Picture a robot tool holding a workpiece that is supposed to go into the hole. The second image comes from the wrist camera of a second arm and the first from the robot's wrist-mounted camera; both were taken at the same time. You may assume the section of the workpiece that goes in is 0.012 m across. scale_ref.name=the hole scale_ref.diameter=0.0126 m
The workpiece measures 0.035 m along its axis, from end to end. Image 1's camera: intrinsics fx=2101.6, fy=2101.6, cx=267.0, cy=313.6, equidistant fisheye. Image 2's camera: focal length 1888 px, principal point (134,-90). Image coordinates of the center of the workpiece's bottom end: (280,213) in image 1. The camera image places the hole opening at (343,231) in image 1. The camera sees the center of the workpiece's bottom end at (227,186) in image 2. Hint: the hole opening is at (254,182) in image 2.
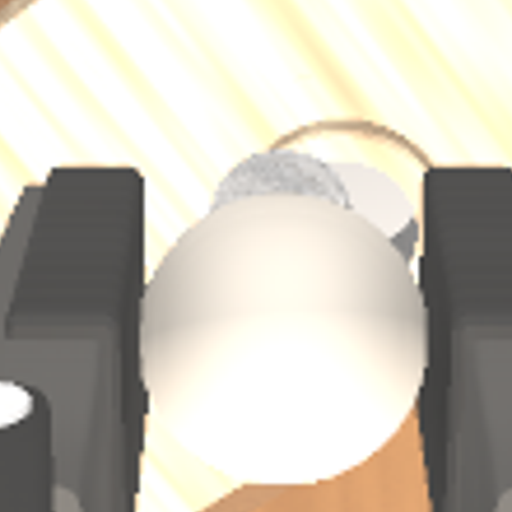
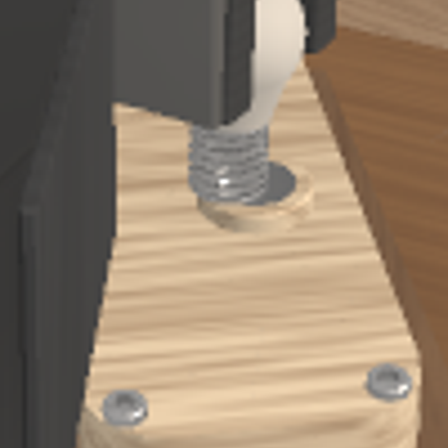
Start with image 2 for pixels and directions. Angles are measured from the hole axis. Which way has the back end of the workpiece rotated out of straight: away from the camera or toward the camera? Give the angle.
Away from the camera, 5°
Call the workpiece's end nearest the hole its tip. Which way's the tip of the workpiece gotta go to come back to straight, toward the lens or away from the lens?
Away
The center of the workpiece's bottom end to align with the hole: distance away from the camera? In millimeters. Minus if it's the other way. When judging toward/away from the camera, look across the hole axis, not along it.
3.5
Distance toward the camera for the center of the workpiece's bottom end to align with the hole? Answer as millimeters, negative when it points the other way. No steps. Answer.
-3.5
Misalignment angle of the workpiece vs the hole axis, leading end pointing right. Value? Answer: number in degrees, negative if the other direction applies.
-2
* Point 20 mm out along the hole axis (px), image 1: (326,329)
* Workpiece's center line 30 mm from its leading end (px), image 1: (283,367)
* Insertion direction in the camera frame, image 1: [0.10, -0.40, 0.91]
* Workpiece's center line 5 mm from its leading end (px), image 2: (228,156)
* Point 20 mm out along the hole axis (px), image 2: (254,66)
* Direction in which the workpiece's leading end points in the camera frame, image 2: [-0.02, 0.94, 0.35]
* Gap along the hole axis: 1.5 mm
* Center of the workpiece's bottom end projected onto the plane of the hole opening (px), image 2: (227,195)
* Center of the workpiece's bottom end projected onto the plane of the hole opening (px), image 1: (282,207)
